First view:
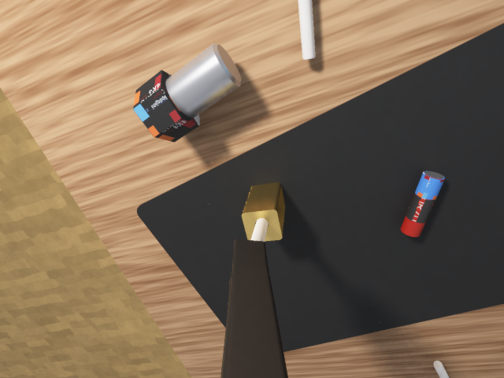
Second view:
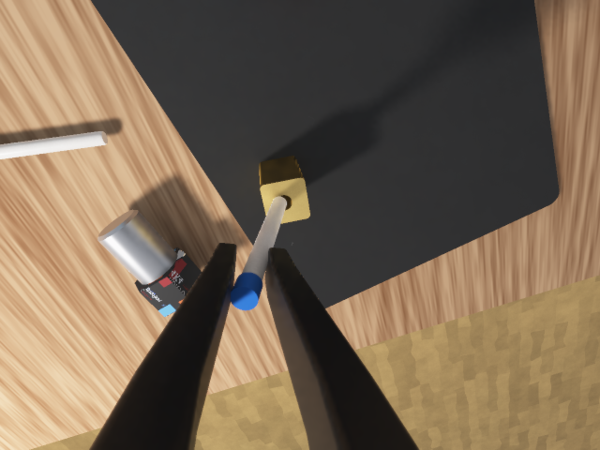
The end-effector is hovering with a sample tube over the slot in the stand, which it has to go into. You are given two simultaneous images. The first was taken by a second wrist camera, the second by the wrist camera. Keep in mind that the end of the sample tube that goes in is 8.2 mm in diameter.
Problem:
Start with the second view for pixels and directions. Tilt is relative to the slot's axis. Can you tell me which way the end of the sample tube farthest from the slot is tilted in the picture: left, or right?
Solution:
Left
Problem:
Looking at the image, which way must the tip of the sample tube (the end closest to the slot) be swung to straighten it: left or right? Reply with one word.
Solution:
left
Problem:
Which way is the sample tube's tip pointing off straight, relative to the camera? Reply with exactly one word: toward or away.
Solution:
away
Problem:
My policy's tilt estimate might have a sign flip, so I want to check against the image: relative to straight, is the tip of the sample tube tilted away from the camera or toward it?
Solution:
The tip is tilted away from the camera.
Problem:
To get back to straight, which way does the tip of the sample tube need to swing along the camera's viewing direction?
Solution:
Toward the camera
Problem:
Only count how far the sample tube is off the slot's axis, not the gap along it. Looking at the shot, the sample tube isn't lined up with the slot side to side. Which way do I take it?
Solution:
Right
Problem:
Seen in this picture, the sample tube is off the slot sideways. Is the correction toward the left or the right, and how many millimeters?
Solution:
Toward the right, 2 mm
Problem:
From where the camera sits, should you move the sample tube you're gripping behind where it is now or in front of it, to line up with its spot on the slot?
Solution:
Behind
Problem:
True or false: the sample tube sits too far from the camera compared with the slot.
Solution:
False
